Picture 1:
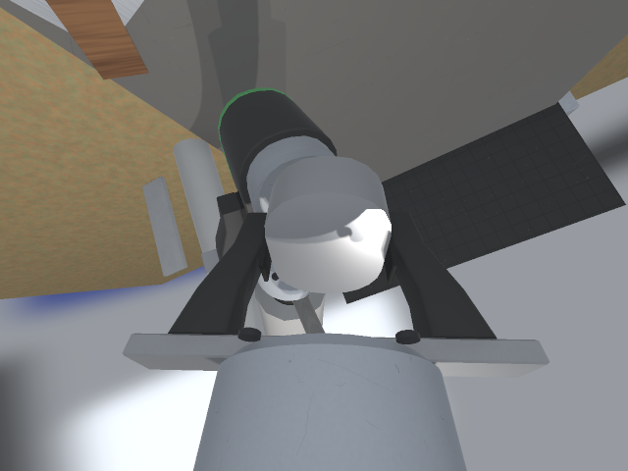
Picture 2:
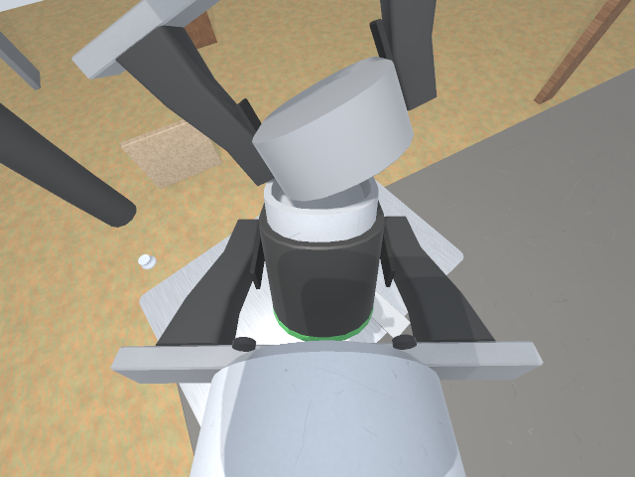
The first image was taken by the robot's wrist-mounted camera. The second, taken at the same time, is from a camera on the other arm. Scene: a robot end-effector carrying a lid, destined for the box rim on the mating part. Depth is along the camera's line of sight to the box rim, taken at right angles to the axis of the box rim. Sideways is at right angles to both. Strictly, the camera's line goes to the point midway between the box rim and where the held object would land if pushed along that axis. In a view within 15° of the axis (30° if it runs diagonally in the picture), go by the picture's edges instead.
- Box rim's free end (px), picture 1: (301, 207)
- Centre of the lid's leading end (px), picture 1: (327, 217)
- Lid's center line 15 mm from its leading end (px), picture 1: (327, 245)
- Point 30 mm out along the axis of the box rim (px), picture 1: (332, 257)
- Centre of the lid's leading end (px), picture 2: (341, 149)
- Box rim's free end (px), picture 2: (320, 176)
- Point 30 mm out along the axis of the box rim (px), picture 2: (318, 85)
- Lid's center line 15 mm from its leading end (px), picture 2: (322, 108)
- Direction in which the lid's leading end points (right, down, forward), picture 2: [0.45, 0.72, 0.53]
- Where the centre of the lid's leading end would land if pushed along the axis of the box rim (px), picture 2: (340, 176)
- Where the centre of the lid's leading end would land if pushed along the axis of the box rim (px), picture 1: (317, 203)
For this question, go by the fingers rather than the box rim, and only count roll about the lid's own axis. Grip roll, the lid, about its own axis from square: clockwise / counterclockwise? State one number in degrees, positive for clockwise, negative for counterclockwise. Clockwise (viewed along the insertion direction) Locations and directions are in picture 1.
0
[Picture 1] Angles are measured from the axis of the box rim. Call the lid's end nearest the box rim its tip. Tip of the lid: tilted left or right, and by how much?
Right by 24°
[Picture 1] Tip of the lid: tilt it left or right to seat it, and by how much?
Left by 24°
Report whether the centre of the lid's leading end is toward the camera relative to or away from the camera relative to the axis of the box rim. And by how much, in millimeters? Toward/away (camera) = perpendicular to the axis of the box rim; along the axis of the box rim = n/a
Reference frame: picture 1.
Away, 3.2 mm
